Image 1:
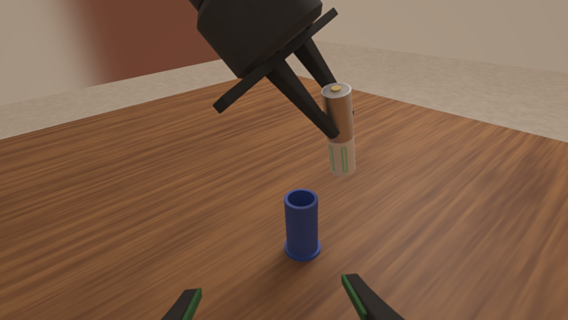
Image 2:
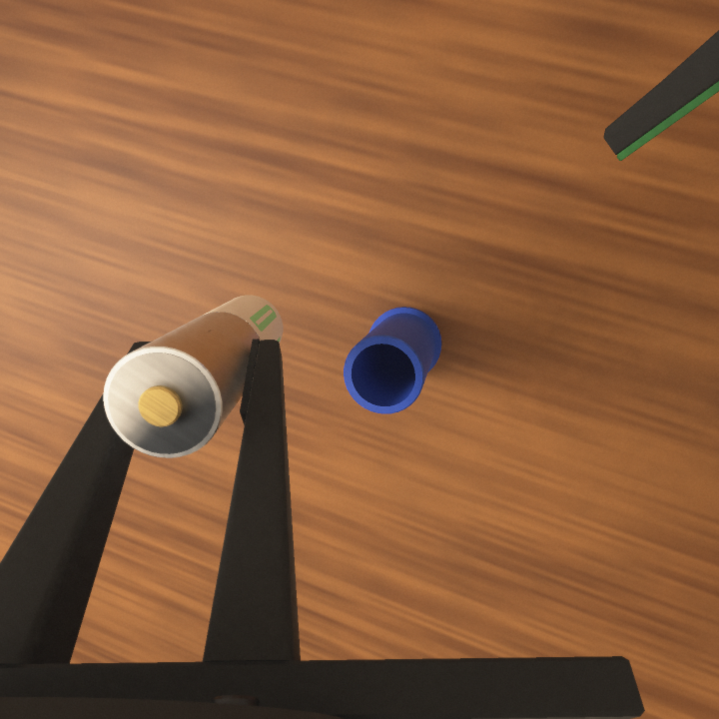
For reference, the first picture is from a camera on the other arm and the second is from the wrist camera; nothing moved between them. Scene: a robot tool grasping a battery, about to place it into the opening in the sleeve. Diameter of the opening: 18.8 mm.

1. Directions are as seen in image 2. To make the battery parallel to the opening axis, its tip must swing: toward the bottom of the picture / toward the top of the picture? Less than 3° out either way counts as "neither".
neither
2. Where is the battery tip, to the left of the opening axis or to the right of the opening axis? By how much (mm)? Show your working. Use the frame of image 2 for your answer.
Tip at (250, 327), opening at (382, 375)
Gap along the axis ≈ 8.8 mm
Pushed straight in, it lands at (263, 322)
Its miss has a component of 118.7 px to the left
Scale that way ≈ 3.27 px/mm
Offset = 118.7 / 3.27 = 36.3 mm
=> Left, 36.3 mm
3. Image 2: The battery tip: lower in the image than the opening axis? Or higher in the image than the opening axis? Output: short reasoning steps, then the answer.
Tip at (250, 327), opening at (382, 375)
Gap along the axis ≈ 8.8 mm
Pushed straight in, it lands at (263, 322)
Its miss has a component of 47.3 px toward the top of the picture
Scale that way ≈ 3.33 px/mm
Offset = 47.3 / 3.33 = 14.2 mm
=> Higher
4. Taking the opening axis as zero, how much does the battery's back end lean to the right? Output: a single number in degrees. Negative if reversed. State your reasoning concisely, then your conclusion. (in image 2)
Tip at (250, 327)
50 mm back along its center line: (193, 377)
If it were straight, that would be at (134, 373)
The difference has a component of 54.4 px to the right
At about 4.84 px/mm, that's 54.4 / 4.84 = 11.2 mm
Its back end leans asin(11.2 / 50) = 13° that way, so its tip points to the left
=> 13
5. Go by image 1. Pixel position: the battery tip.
(342, 168)
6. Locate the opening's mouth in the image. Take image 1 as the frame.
(300, 198)
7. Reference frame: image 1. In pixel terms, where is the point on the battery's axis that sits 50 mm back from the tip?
(337, 110)
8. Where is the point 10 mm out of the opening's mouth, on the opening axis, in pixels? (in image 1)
(300, 186)
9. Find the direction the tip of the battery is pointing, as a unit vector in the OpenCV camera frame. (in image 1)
[0.18, 0.75, 0.64]
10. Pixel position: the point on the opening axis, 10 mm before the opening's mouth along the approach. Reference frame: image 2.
(376, 385)
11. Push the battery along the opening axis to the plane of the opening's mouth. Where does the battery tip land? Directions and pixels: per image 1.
(342, 178)
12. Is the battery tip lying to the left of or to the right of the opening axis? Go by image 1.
Right
